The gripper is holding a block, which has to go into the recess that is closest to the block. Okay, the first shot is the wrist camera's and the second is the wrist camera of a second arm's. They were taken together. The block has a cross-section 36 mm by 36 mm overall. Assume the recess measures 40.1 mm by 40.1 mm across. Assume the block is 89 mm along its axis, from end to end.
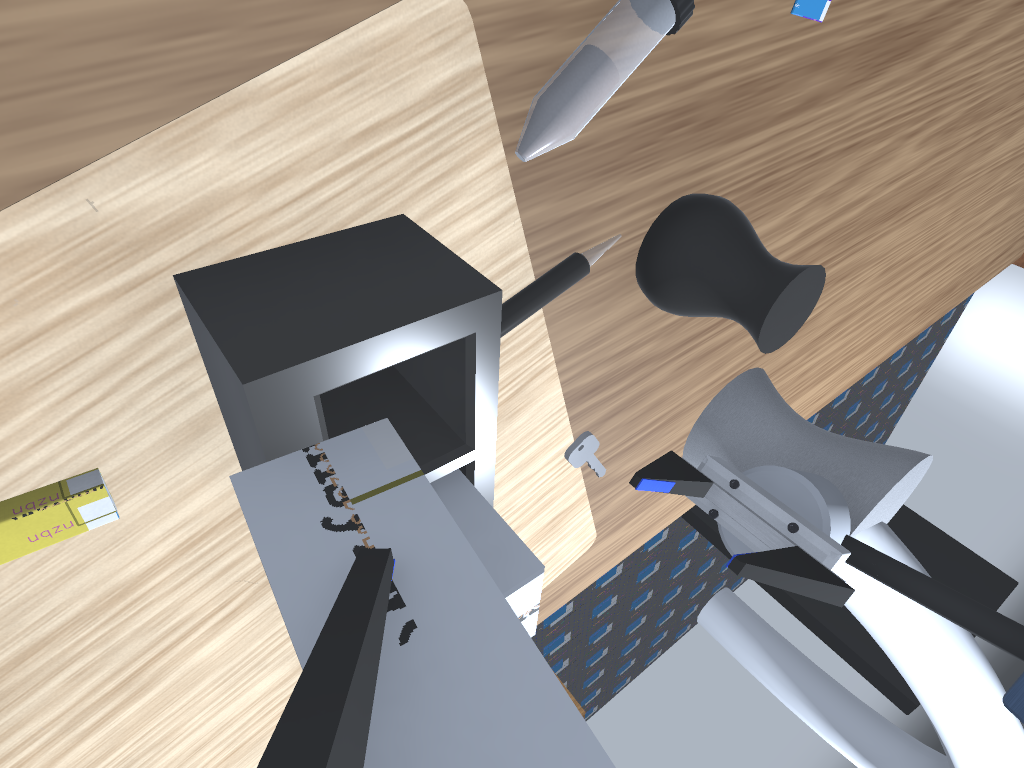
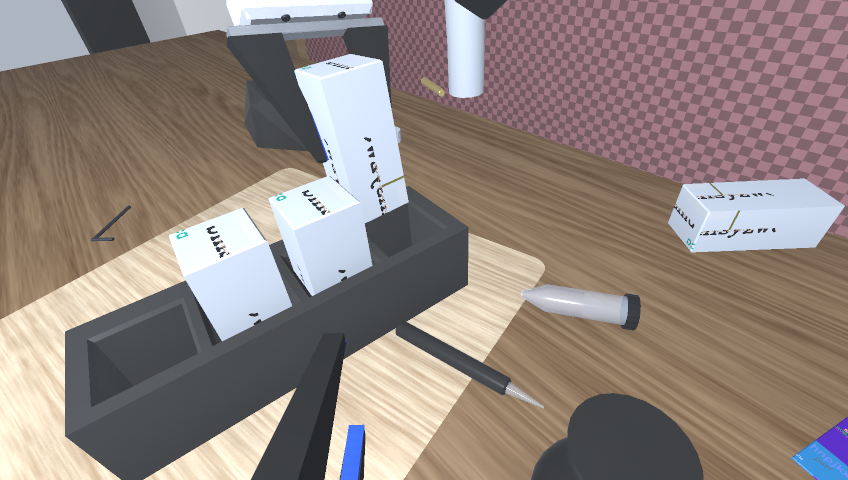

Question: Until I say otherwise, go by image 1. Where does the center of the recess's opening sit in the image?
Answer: [406, 427]
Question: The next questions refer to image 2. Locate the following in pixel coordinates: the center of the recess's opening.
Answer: [399, 225]
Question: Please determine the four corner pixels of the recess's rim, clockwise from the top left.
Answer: [356, 223], [407, 200], [443, 227], [389, 254]
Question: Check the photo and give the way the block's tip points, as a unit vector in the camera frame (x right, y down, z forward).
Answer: [0.14, 0.80, 0.58]
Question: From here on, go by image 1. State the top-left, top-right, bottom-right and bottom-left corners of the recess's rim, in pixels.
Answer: [323, 399], [469, 340], [469, 447], [345, 509]
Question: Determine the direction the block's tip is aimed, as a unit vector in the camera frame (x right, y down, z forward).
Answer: [-0.53, -0.60, 0.60]
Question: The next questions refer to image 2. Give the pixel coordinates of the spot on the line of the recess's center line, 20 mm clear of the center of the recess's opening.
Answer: [395, 198]
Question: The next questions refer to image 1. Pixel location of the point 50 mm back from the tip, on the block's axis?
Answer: [411, 671]
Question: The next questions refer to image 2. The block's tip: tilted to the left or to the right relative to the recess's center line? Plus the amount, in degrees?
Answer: right, 4°
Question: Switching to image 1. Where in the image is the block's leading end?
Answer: [322, 492]
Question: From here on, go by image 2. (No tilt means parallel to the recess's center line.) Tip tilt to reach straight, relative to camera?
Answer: 3° away from the camera.
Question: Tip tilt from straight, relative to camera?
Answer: 3° toward the camera.
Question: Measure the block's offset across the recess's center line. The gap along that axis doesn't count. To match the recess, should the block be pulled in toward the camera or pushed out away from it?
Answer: Pulled in
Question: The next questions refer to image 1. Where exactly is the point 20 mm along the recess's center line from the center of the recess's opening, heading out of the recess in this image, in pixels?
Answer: [447, 474]
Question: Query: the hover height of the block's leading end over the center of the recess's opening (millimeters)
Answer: 4 mm
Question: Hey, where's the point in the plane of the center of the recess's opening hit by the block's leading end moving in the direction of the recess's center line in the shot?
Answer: [314, 480]
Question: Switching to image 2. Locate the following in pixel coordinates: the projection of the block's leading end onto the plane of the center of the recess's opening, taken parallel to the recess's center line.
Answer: [372, 209]
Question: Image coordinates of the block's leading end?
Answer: [371, 204]
